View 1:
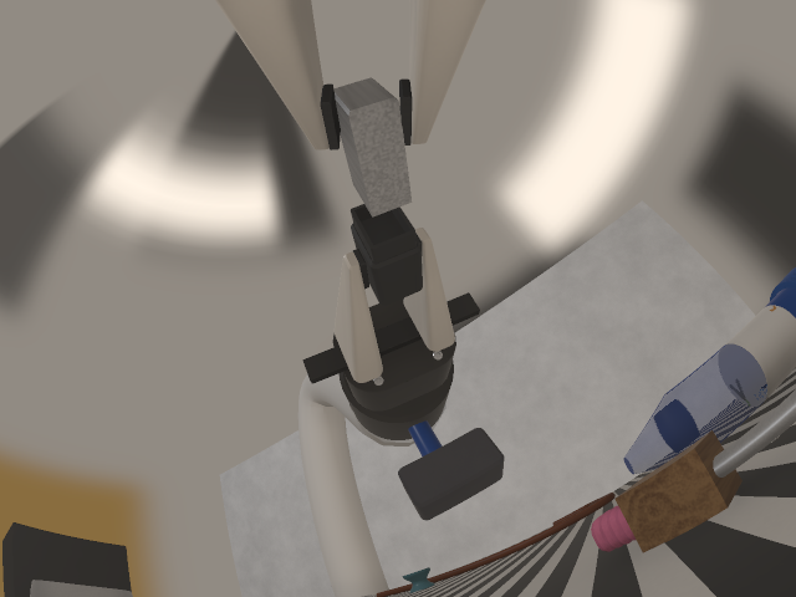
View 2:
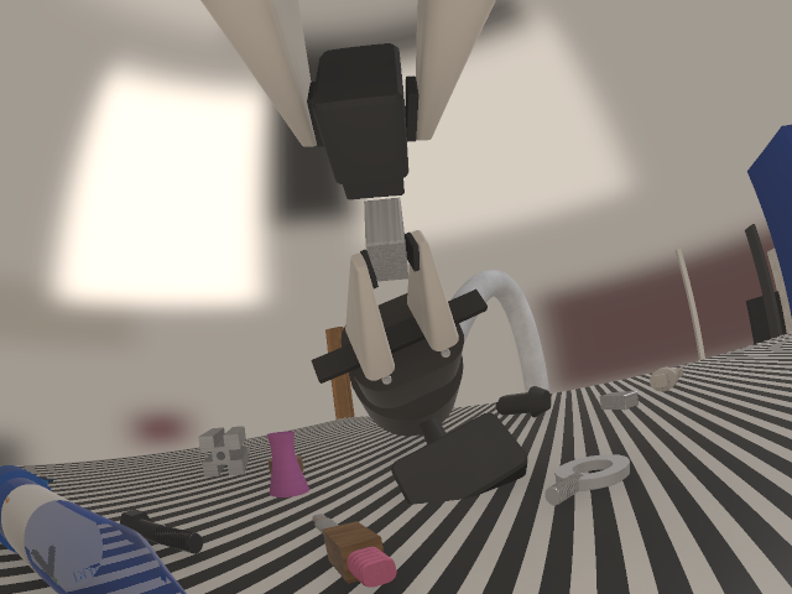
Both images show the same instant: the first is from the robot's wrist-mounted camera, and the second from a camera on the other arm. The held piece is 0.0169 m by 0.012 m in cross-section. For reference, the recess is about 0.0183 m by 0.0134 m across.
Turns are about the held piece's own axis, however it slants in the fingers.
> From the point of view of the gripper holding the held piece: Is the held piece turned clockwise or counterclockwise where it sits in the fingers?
Counterclockwise
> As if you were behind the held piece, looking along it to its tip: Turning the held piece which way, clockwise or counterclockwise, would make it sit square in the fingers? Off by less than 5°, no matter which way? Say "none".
Clockwise
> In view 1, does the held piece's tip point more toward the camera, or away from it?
Away
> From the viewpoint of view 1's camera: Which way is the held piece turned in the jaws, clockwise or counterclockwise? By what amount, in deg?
Counterclockwise, 21°
